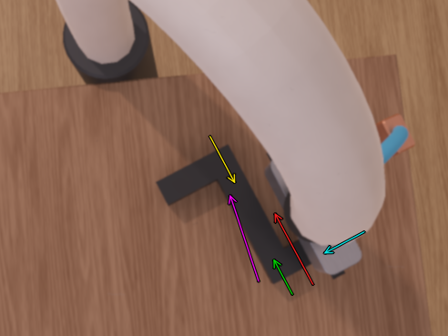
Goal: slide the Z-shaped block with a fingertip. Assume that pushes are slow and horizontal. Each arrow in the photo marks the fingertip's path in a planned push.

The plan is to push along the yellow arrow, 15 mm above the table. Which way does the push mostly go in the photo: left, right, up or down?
down

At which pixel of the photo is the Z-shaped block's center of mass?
[249, 214]

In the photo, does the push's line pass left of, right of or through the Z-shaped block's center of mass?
Through it

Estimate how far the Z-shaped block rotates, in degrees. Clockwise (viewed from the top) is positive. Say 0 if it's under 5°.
0
